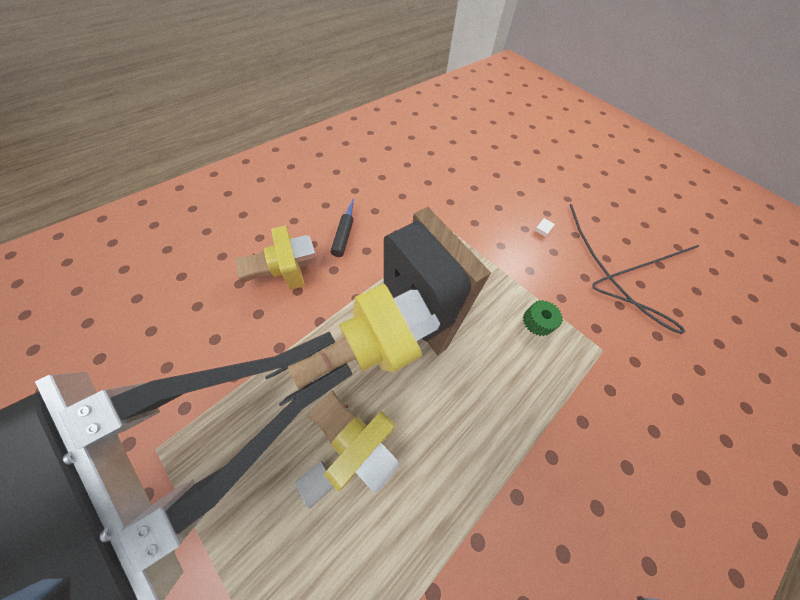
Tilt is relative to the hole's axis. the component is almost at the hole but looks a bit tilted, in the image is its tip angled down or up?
its tip is angled down.

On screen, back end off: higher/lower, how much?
Higher, 3°

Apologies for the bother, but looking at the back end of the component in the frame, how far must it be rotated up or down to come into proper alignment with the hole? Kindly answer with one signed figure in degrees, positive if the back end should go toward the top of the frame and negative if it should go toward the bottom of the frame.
-3°

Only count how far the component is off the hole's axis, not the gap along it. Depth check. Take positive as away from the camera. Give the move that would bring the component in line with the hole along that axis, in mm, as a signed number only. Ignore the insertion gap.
+29.0

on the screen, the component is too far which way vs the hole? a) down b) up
a

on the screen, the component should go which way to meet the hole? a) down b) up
b

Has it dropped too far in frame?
Yes

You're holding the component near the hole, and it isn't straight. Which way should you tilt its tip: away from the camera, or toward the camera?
away

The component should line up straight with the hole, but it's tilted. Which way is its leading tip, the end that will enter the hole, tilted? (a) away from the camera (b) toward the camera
b

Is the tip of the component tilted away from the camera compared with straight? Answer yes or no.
no
